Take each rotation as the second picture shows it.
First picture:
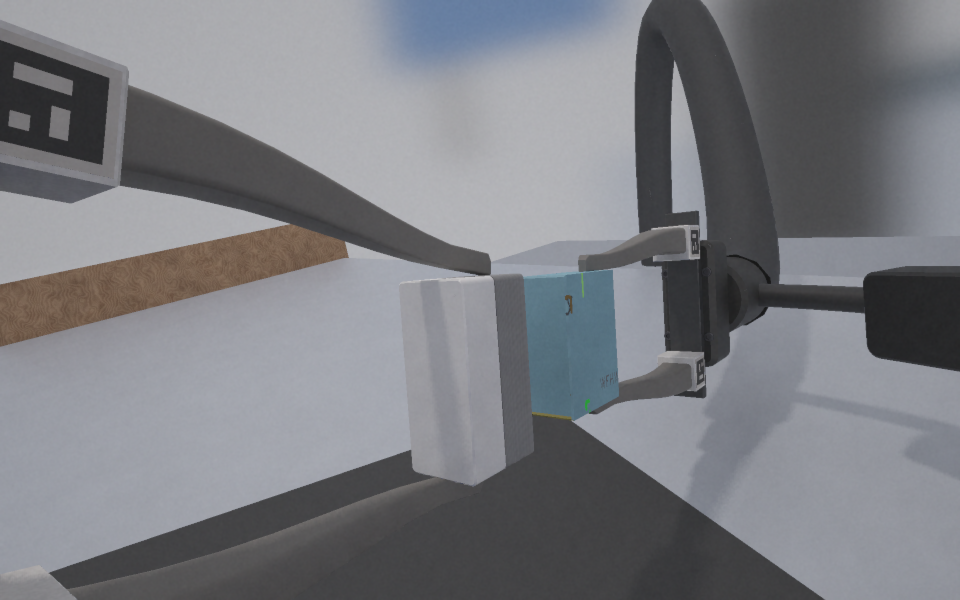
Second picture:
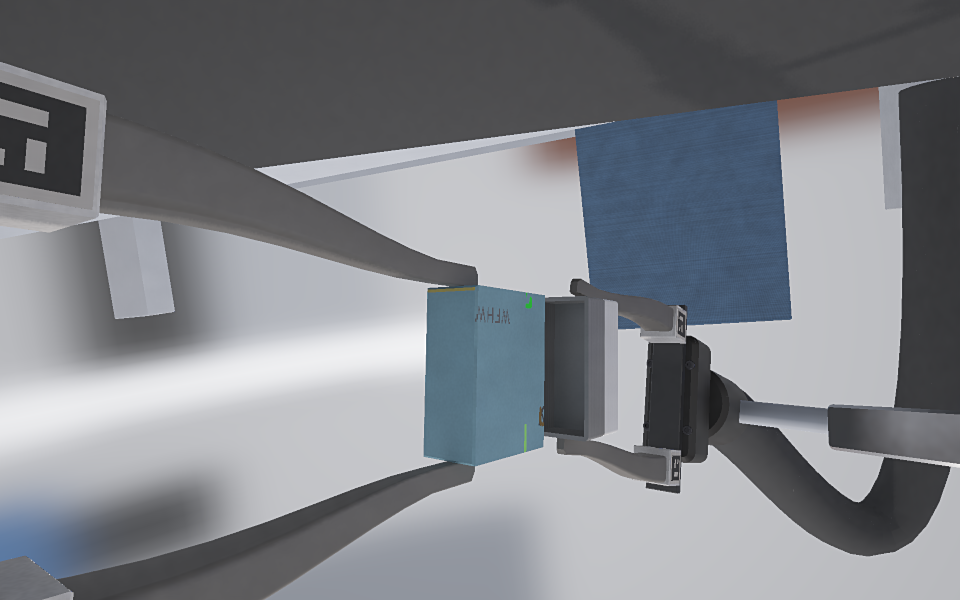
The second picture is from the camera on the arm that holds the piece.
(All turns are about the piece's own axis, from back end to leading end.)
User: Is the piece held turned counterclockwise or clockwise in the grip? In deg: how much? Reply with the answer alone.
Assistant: 0°

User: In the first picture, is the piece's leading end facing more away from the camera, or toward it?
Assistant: toward
